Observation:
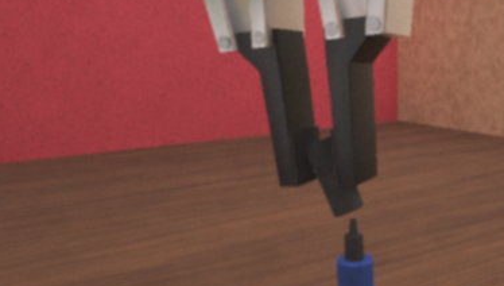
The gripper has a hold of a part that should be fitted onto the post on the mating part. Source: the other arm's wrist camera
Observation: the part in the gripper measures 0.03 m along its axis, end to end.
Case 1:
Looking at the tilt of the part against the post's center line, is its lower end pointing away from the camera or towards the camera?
towards
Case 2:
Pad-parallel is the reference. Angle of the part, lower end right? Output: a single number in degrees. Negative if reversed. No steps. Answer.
18
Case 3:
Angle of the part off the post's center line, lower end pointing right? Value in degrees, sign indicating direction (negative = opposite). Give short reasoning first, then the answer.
Lower end at [349, 210]
20 mm back along its center line: [329, 164]
If it were straight, that would be at [347, 161]
The difference has a component of 17.7 px left
At about 2.55 px/mm, that's 17.7 / 2.55 = 6.9 mm
Its back end leans asin(6.9 / 20) = 20° that way, so its lower end points right
So: 20
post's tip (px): [352, 219]
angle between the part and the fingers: 18°
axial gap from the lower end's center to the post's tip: 2.4 mm
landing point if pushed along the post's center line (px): [349, 216]
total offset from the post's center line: 3.7 mm
